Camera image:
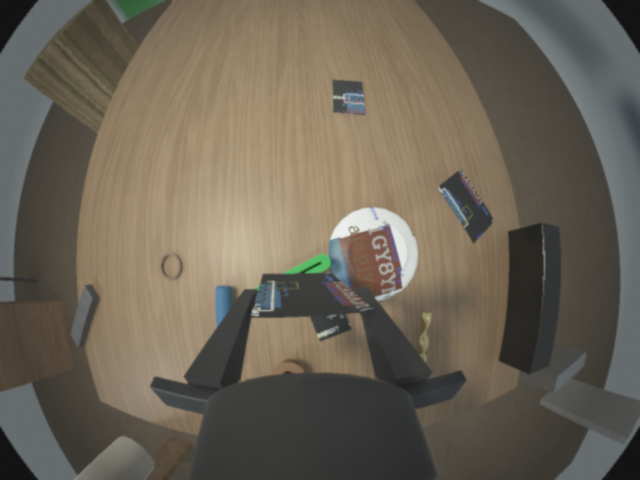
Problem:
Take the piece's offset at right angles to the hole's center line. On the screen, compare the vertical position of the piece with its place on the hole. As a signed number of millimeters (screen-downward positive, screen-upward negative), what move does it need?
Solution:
+3 mm
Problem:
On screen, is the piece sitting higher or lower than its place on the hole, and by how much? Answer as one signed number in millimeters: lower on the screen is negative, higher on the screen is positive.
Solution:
+3 mm
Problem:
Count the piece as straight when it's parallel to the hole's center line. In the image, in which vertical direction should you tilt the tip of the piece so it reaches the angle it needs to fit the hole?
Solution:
Down
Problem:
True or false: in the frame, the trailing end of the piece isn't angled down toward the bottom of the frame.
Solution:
False
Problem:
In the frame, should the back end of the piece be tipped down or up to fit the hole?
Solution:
up
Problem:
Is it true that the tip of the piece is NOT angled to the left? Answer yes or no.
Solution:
no
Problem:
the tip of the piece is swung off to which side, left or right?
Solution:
left
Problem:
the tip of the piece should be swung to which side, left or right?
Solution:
right
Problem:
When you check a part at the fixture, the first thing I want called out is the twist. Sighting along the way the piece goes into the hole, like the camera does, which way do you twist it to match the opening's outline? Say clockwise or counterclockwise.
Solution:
counterclockwise
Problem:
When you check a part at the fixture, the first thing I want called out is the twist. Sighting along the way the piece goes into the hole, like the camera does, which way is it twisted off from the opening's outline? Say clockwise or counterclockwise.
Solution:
clockwise
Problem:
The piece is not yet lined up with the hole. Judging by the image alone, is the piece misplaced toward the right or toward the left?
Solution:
Toward the right
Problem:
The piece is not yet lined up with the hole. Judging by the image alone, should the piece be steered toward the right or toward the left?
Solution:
Toward the left
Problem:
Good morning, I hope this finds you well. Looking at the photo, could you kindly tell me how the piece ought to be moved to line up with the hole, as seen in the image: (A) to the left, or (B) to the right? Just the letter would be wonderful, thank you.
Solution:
A
